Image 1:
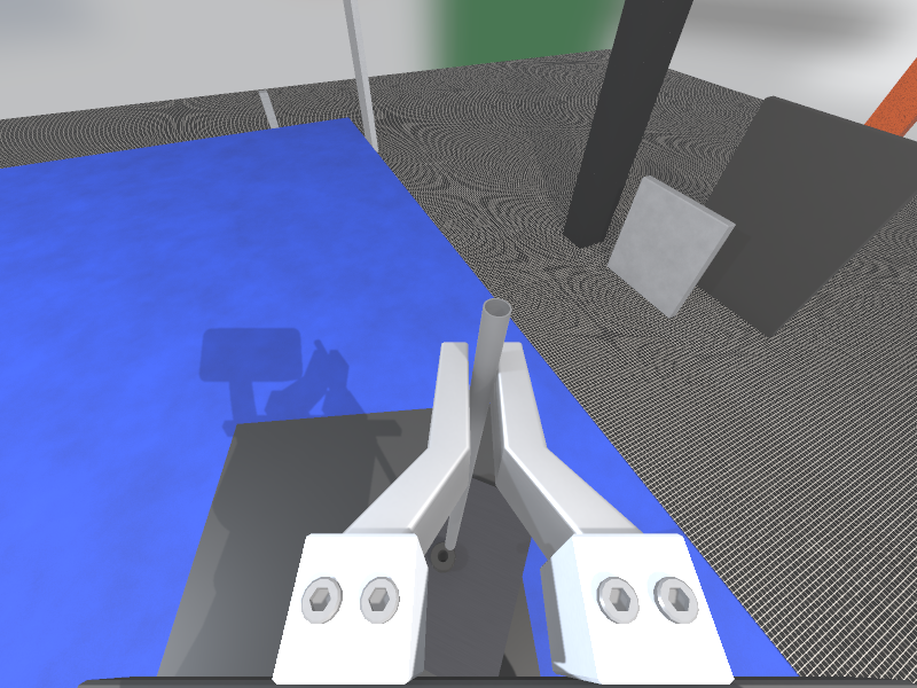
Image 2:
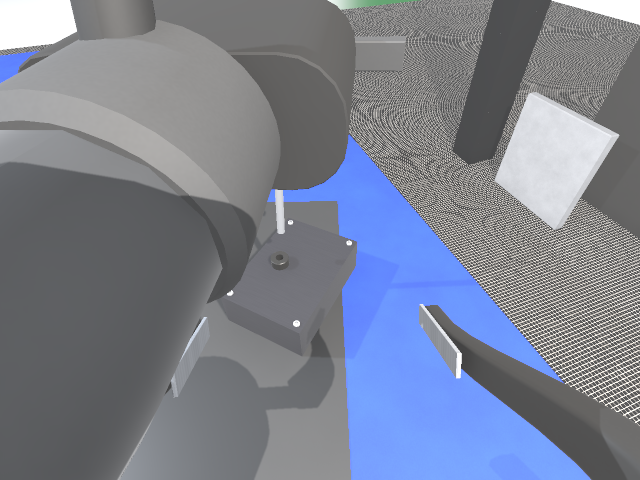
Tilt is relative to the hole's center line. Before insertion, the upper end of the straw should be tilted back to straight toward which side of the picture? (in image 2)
Left
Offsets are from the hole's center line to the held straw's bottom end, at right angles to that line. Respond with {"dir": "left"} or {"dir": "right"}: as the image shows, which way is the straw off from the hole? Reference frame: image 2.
{"dir": "right"}
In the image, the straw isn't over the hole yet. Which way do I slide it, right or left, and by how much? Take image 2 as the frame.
Left, 4 mm
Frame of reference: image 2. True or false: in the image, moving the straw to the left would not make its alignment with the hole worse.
True
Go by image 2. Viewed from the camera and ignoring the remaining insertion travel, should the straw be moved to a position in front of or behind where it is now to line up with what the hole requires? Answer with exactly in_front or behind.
behind
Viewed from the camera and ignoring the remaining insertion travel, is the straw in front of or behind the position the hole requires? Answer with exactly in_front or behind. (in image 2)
in_front
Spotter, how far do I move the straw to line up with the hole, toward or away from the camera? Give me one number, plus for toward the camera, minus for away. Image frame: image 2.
-1 mm
